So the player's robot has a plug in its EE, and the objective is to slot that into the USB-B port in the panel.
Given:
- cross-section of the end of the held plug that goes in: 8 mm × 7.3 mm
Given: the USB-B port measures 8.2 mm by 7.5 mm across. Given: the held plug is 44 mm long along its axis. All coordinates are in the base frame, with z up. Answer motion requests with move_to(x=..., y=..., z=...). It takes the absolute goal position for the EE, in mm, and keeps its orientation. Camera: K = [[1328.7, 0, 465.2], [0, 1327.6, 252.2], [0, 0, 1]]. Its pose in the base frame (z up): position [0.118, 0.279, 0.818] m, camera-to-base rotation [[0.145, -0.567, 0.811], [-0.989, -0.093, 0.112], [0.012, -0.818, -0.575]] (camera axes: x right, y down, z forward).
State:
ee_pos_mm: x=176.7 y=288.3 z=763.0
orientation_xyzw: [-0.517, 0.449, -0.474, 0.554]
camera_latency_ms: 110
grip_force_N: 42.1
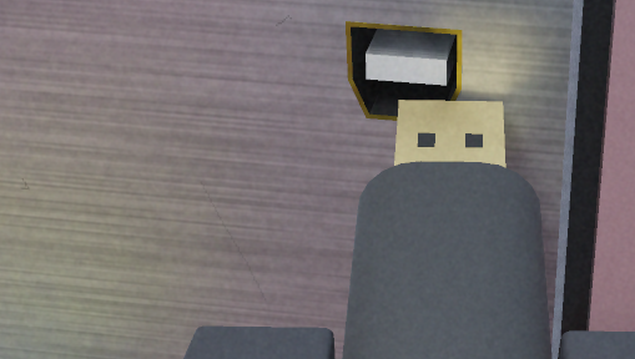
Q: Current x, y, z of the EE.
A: x=176.7 y=288.3 z=763.0

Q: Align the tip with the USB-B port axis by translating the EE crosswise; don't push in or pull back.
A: move_to(x=176.7, y=292.0, z=767.9)

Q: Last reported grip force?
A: 42.1 N
